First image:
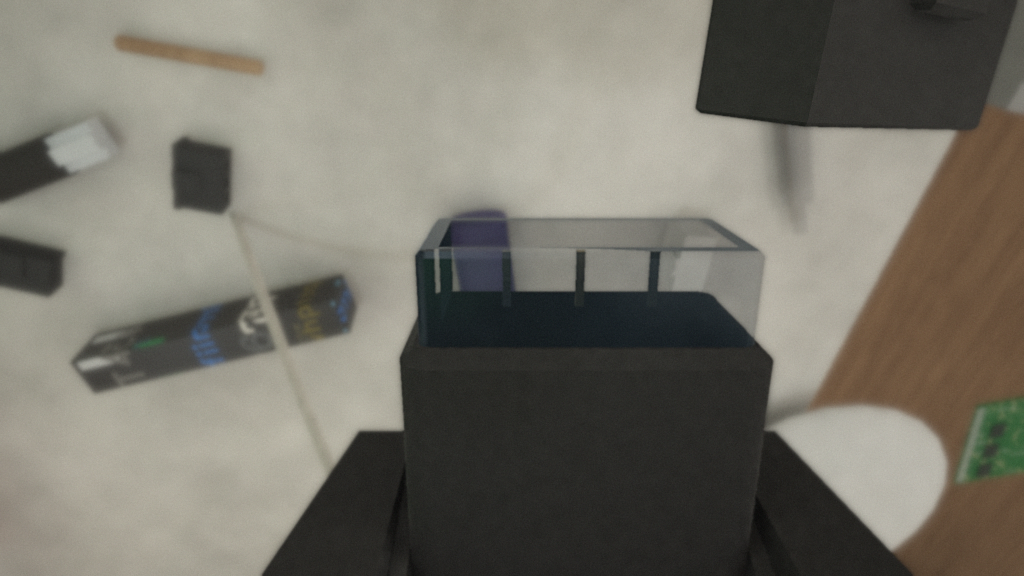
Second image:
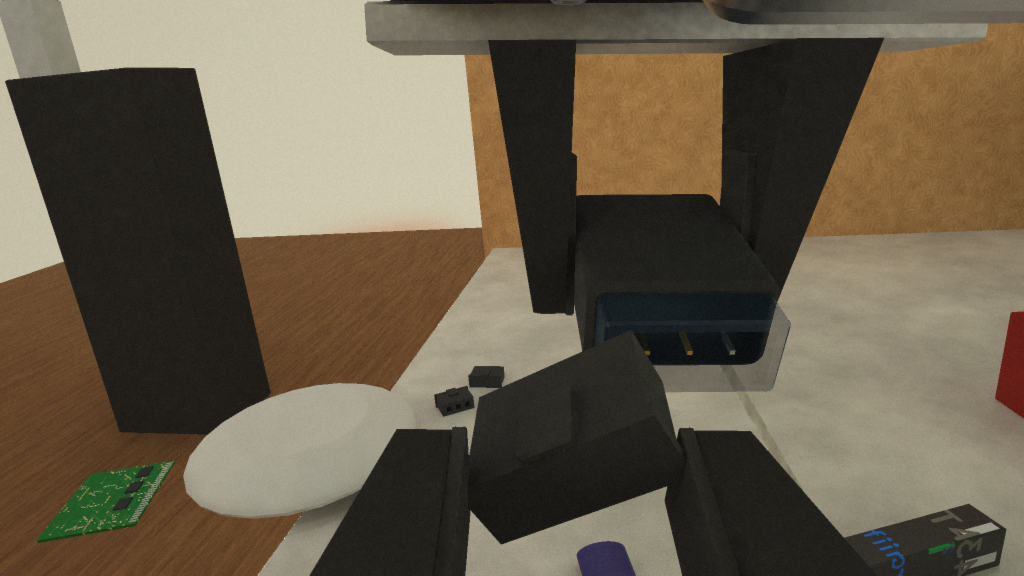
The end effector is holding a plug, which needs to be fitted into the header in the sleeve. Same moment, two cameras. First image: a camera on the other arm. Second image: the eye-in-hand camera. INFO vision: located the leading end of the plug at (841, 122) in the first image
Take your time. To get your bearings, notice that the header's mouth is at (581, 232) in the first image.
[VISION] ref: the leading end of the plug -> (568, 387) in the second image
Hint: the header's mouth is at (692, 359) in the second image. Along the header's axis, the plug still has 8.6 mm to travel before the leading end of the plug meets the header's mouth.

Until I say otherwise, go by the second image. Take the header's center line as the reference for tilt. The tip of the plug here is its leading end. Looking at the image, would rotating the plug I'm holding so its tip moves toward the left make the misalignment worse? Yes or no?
No
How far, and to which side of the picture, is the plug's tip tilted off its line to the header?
3° to the right
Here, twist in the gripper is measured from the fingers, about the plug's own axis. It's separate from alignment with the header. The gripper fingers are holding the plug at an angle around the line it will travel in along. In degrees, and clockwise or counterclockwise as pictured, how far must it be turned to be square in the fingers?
31 degrees, clockwise
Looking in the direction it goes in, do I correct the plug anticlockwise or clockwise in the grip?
clockwise
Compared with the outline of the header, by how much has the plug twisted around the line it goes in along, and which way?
Anticlockwise, 31°.
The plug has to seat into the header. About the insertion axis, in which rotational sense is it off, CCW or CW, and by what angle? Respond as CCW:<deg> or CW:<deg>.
CCW:31
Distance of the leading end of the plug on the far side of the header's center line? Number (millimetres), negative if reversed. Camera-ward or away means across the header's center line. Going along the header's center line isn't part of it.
-7.9
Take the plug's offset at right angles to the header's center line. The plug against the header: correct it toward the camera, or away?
away
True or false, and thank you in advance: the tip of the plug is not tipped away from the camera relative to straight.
False
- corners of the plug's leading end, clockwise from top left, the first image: (693, 113), (865, 119), (977, 131), (806, 127)
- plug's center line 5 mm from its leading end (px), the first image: (859, 48)
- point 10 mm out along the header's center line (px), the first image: (586, 102)
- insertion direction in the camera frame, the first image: [0.00, 0.96, 0.30]
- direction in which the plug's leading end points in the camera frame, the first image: [-0.07, 0.94, 0.33]
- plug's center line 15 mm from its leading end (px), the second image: (571, 482)
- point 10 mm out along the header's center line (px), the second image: (714, 410)
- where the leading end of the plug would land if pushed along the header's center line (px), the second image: (563, 345)
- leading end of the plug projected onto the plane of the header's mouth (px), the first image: (823, 240)
